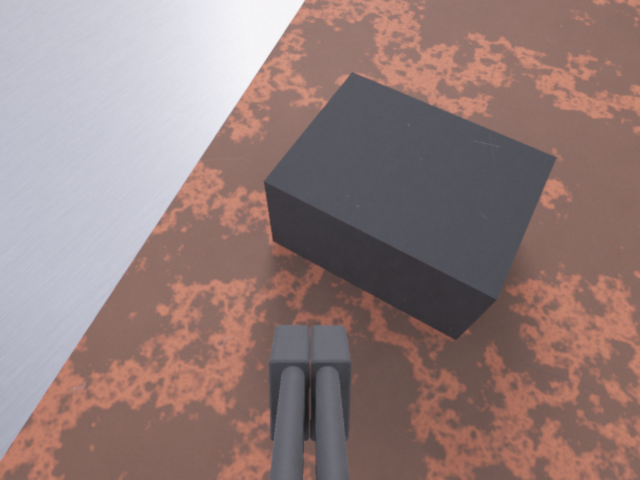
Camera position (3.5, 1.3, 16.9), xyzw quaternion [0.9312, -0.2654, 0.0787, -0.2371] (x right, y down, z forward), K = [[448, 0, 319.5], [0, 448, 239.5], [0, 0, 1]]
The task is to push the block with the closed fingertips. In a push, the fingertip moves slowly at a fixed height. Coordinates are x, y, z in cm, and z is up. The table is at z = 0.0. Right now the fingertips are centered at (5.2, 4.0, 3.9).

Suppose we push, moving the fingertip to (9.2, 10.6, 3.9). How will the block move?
It slides, and turns clockwise by about 30° (seen from above).
